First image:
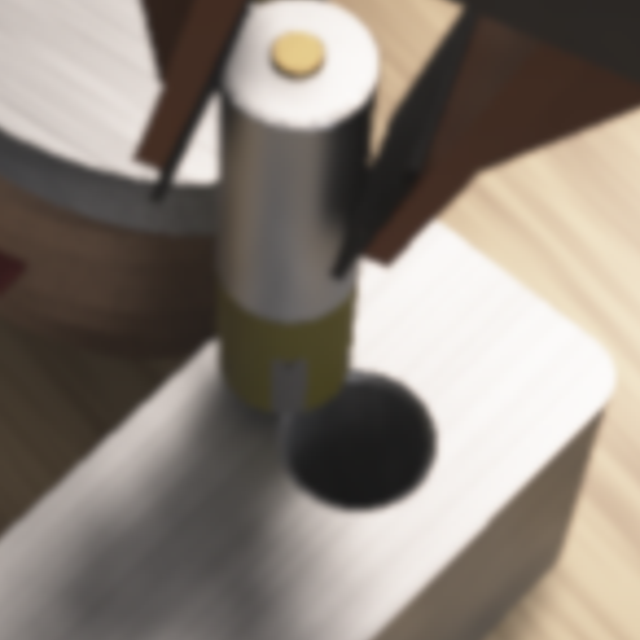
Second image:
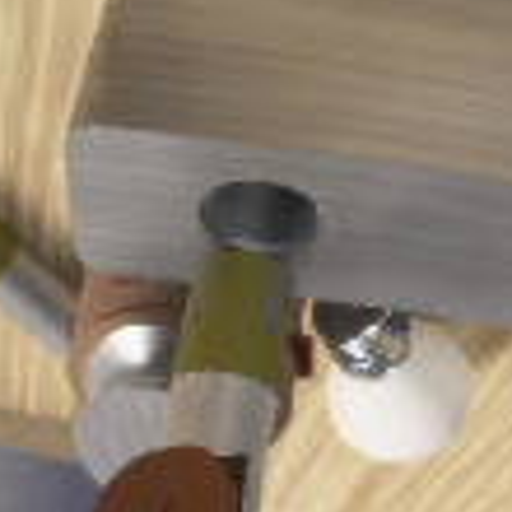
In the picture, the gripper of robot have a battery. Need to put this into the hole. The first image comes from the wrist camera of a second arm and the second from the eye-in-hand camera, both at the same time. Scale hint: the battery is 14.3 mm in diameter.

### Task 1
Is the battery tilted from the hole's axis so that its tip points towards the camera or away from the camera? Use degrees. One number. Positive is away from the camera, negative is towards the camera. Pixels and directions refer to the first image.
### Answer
-2.1
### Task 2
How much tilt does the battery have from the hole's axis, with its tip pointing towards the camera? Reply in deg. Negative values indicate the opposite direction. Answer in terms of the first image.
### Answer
2.1
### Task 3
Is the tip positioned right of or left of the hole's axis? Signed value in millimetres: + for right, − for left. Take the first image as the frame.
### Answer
-8
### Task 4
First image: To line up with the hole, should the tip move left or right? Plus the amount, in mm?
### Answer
Right, 8 mm
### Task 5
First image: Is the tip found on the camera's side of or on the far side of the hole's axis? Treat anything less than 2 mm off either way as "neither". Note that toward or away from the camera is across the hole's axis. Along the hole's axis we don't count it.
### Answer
Far side
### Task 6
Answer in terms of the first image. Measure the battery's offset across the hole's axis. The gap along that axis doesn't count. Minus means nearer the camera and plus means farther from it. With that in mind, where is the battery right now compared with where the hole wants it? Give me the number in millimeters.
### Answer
+8 mm
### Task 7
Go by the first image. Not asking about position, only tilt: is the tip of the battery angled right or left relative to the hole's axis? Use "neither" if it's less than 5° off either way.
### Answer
neither
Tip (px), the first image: [284, 356]
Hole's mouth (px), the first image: [357, 440]
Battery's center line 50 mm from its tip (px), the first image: [297, 60]
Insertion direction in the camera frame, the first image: [0.04, 0.44, 0.90]
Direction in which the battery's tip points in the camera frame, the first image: [0.03, 0.47, 0.88]
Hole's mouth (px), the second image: [261, 218]
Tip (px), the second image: [244, 275]
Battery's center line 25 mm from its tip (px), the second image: [215, 440]
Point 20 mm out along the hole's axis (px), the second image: [241, 351]
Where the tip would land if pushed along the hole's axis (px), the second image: [246, 262]
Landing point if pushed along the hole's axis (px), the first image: [284, 366]
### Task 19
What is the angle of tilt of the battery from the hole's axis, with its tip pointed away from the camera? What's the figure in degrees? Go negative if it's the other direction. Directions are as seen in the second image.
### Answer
-1.3
